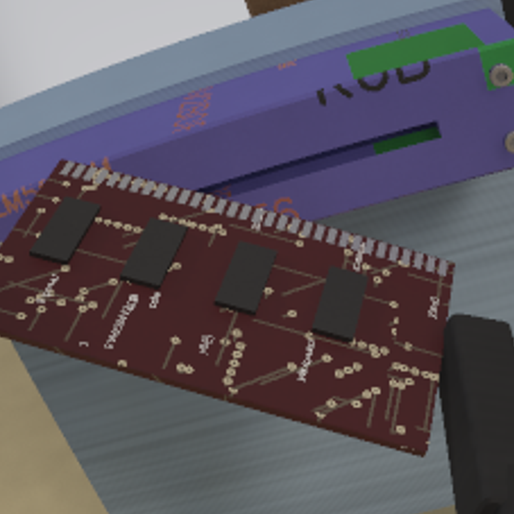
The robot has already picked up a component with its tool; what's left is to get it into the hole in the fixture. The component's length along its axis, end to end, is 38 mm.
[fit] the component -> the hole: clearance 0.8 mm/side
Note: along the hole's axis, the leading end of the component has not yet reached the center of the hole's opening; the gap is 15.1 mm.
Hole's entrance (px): (252,181)
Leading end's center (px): (253,209)
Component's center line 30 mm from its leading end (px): (198,342)
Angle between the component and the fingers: 13°
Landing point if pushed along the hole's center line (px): (255,175)
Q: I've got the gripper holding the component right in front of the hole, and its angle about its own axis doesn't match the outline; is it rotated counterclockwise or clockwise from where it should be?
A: It's rotated 28° clockwise from where it should be.
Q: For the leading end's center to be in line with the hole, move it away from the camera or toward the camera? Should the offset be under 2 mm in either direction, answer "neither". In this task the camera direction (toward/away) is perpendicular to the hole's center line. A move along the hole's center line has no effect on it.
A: neither
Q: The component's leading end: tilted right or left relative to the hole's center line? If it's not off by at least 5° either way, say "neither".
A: Right
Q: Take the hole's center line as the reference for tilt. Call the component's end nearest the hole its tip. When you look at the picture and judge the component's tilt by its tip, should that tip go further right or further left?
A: The tip should go further left.
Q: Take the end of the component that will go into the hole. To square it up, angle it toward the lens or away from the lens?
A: Away from the lens
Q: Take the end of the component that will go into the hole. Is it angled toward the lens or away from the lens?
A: Toward the lens
